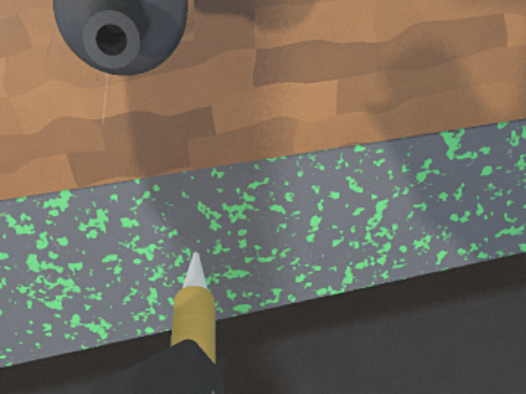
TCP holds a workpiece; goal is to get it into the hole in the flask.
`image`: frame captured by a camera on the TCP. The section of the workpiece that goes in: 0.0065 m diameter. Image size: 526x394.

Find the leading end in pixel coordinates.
x=196, y=254
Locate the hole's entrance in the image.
x=111, y=40
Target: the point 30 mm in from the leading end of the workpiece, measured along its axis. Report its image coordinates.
x=193, y=334
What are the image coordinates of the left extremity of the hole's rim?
x=95, y=37
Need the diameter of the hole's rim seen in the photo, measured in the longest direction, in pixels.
33 px
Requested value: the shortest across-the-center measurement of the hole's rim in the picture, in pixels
30 px
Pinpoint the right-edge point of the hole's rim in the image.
x=127, y=42
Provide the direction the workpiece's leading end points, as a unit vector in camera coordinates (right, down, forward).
[0.00, -0.59, 0.80]
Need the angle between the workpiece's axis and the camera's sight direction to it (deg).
31.1°
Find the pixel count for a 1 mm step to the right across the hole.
4.3
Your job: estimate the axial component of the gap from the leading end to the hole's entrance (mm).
38 mm
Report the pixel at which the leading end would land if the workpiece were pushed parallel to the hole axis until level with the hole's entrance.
x=196, y=178
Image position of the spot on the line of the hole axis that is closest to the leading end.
x=94, y=100
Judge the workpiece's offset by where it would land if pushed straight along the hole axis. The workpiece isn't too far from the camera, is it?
Yes, it is.
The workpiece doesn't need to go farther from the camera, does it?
No, it doesn't.
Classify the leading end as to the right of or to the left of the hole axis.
Right
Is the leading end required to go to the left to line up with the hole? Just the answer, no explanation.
Yes
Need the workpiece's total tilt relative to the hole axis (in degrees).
1.5°
